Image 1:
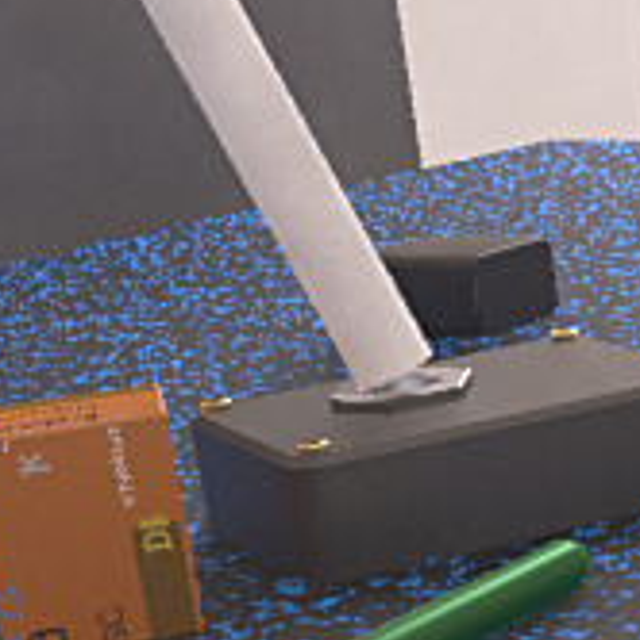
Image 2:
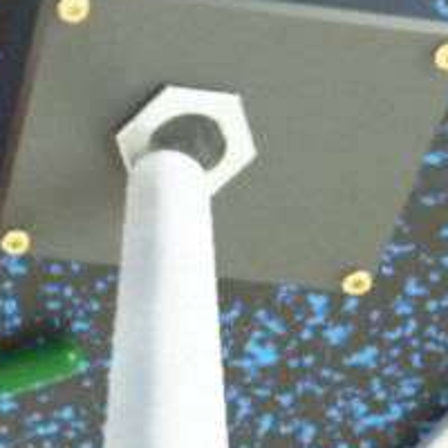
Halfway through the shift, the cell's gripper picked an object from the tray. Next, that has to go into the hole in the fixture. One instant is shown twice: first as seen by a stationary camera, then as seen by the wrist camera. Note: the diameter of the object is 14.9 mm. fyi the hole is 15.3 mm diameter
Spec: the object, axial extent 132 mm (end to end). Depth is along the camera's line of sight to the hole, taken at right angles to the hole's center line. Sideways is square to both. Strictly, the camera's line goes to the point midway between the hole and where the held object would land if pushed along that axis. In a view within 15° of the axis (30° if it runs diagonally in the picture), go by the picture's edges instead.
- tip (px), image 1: (396, 371)
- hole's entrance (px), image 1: (400, 382)
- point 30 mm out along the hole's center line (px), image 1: (375, 225)
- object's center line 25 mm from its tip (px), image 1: (329, 252)
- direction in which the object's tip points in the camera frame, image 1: [0.43, 0.84, 0.33]
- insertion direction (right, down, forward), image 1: [0.10, 0.94, 0.31]
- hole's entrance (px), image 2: (187, 146)
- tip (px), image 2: (167, 186)
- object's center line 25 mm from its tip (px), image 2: (166, 246)
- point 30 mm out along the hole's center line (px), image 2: (239, 245)
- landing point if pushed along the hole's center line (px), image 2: (162, 175)
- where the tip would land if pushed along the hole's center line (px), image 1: (399, 390)
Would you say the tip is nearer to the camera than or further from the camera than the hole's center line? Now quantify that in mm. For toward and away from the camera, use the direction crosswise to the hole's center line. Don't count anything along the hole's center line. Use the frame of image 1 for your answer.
8 mm nearer
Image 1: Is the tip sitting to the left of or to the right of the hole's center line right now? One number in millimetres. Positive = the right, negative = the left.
-1
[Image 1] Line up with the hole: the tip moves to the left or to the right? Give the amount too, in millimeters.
1 mm right
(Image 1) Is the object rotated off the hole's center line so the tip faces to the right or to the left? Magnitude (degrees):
20 deg right
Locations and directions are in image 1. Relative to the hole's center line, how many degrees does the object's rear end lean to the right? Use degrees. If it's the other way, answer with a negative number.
-20
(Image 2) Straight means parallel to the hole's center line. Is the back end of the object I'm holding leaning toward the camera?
Yes.
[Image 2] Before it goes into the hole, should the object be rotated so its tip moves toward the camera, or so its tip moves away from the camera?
It should be rotated so its tip moves toward the camera.
